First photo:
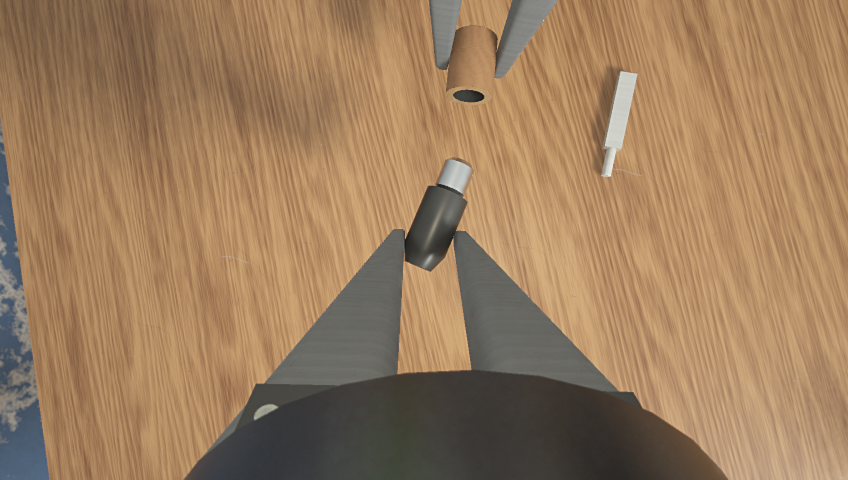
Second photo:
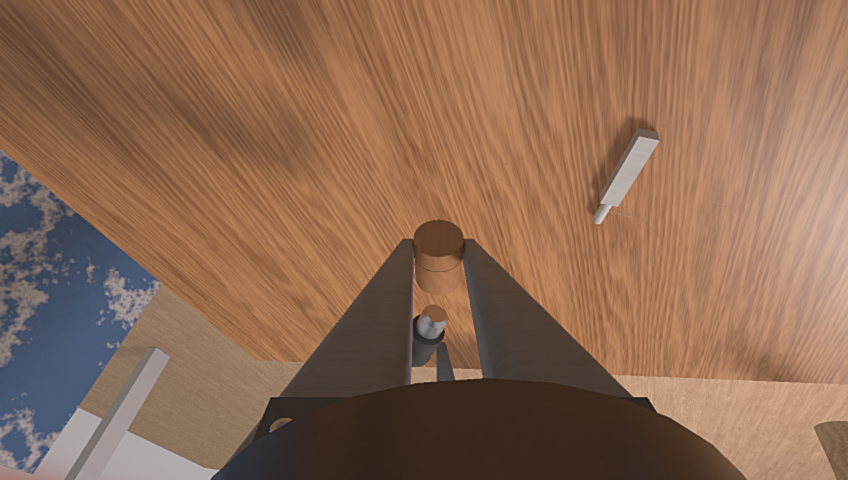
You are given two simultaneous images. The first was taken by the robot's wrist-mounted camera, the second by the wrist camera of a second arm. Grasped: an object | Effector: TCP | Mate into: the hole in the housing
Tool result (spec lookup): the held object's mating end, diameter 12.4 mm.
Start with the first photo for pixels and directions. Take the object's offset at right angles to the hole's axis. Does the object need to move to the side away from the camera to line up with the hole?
Yes
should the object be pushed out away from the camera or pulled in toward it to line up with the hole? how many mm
pushed out away from the camera, 0.9 mm
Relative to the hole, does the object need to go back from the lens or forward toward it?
Back from the lens, 0.9 mm.
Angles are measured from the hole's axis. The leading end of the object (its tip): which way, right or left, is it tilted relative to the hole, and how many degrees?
Right, 17°
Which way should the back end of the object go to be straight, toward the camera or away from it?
Away from the camera, by 2°.
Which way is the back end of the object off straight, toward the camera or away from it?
Toward the camera, by 2°.
